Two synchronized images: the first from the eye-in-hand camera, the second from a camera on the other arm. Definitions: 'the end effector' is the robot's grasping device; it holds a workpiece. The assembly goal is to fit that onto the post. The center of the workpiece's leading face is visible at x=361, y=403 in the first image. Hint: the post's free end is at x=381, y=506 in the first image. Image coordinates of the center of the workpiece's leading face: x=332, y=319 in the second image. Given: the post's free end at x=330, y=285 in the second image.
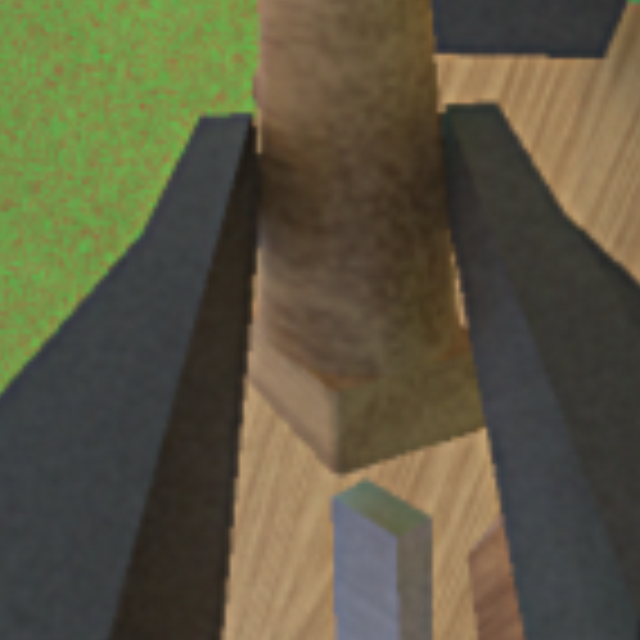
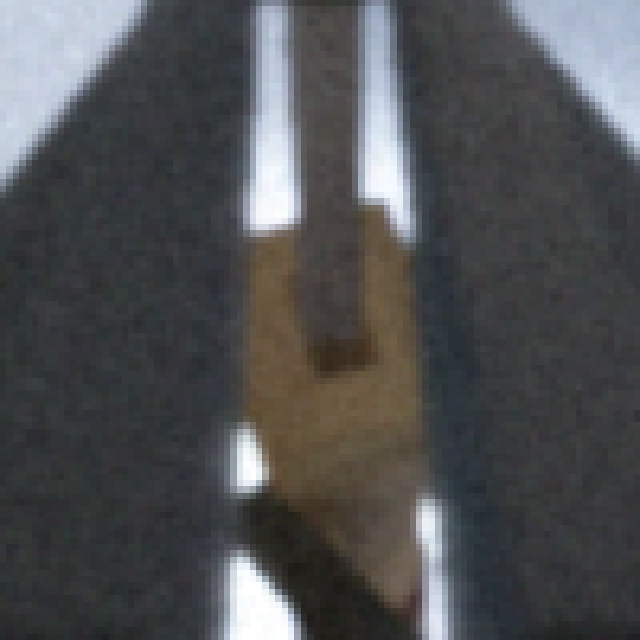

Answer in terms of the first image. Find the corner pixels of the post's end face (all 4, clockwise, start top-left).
x=331, y=496, x=366, y=478, x=432, y=517, x=397, y=537

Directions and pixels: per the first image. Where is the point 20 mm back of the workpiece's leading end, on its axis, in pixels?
x=352, y=205

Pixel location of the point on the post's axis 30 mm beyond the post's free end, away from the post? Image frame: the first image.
x=378, y=211

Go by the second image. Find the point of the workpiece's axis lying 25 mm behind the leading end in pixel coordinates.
x=344, y=448

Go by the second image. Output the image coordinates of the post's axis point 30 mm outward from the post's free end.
x=334, y=451

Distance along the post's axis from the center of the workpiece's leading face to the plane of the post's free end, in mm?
10 mm

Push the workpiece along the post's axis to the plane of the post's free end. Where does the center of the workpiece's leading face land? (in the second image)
x=330, y=257

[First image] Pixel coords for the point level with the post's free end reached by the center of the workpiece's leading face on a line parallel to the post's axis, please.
x=363, y=496

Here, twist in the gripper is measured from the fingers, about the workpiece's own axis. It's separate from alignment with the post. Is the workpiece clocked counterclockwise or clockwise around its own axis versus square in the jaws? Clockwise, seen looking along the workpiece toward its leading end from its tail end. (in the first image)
counterclockwise

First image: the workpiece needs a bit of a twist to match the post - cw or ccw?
ccw

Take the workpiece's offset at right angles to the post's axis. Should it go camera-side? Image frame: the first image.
Yes.

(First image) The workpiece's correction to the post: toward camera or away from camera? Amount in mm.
Toward camera, 2 mm.

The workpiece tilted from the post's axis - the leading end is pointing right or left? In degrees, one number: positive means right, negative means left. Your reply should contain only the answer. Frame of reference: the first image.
1

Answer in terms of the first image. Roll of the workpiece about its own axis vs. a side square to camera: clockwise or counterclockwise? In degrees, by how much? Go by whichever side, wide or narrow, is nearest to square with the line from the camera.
26° counterclockwise

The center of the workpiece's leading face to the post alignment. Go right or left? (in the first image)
right

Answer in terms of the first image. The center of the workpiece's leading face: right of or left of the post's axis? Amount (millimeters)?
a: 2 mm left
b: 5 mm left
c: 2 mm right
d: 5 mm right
a

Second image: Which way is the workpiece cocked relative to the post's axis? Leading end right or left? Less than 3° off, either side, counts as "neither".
neither

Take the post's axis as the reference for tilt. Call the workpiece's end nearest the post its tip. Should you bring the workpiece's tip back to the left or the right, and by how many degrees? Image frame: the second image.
The right, 2°
